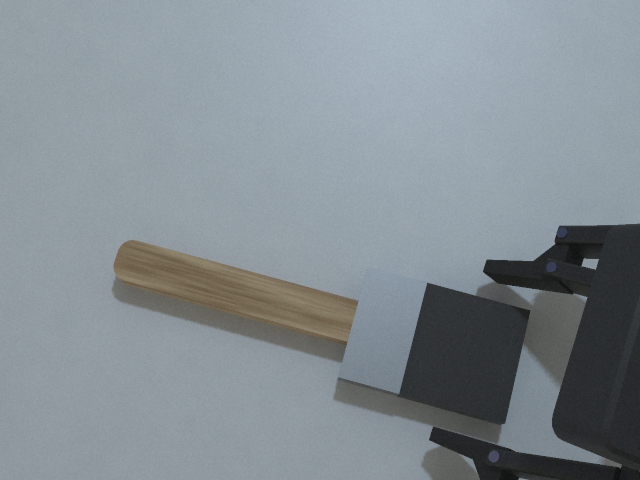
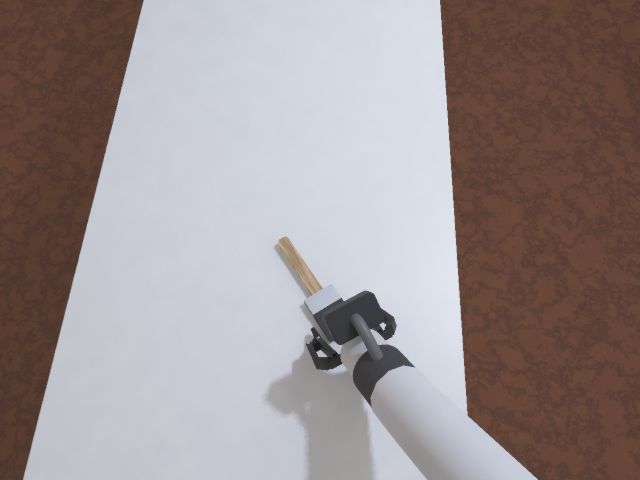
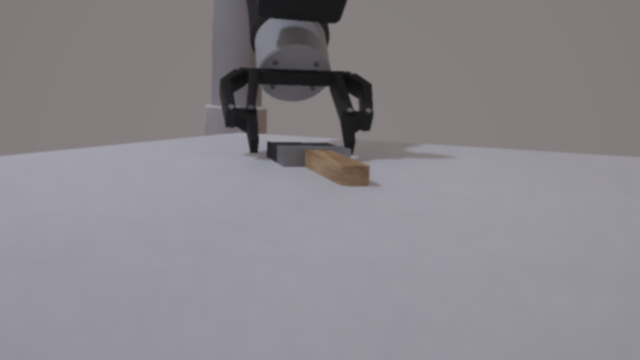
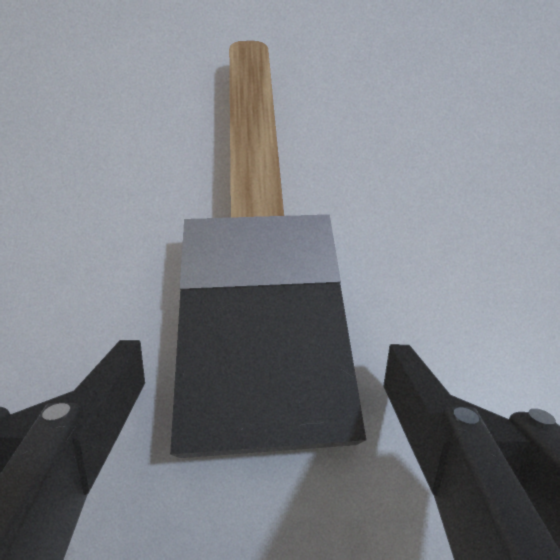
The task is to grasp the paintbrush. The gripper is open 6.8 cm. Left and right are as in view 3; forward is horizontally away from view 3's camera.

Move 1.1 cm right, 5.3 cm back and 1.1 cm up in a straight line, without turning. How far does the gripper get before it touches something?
All the way
